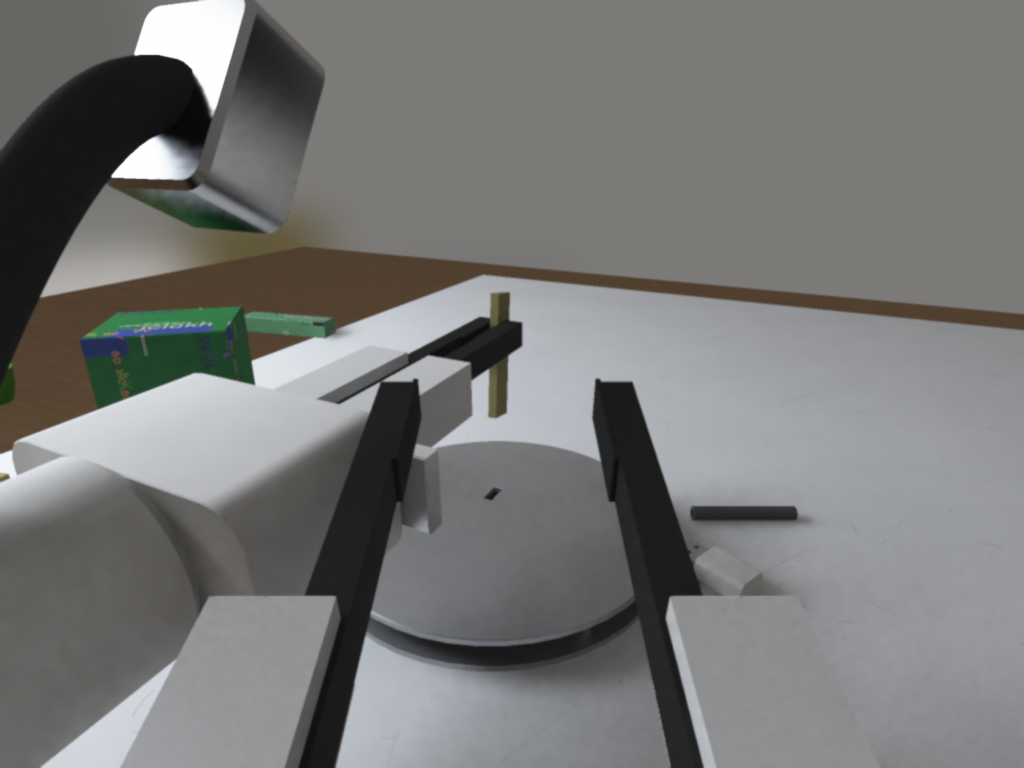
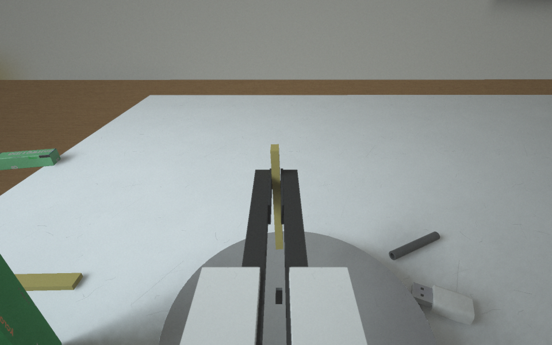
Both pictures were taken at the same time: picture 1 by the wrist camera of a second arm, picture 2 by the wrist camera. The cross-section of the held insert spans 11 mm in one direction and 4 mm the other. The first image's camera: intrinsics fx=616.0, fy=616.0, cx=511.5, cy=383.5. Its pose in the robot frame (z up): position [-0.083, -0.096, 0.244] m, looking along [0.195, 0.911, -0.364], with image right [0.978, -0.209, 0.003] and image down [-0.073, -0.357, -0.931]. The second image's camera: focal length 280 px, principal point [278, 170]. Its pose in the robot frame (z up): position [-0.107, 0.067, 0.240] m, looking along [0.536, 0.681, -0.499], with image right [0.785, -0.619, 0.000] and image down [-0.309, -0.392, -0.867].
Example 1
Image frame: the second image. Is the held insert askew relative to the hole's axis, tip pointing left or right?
right
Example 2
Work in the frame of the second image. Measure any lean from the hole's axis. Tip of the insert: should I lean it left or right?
Left.
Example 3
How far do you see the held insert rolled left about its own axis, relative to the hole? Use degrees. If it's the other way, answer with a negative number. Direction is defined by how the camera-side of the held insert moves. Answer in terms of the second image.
0.0
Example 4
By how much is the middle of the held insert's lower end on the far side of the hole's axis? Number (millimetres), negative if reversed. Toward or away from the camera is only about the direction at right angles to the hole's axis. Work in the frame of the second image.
4.9
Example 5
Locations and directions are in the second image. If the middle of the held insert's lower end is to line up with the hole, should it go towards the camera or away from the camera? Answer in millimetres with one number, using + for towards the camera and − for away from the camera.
4.9
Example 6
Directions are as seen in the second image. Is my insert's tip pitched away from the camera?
No.
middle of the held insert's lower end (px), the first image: [497, 415]
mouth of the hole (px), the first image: [493, 493]
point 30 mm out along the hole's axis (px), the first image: [492, 436]
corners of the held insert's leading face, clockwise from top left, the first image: [488, 417], [499, 411], [506, 412], [495, 418]
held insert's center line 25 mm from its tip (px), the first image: [498, 361]
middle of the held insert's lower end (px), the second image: [279, 243]
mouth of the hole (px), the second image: [279, 295]
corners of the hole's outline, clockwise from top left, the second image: [275, 287], [282, 287], [282, 304], [275, 304]
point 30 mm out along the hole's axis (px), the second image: [279, 261]
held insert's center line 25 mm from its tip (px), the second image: [277, 203]
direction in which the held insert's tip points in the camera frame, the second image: [0.04, 0.93, 0.37]
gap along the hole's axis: 38.8 mm
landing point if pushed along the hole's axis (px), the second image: [279, 288]
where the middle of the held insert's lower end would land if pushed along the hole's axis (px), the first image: [498, 488]
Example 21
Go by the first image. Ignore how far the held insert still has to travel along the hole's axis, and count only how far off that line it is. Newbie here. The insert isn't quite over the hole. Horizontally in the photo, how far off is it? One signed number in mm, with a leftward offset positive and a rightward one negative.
-2.4 mm
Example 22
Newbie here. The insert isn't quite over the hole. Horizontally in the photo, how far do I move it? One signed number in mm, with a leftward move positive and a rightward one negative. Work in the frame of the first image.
+2.4 mm
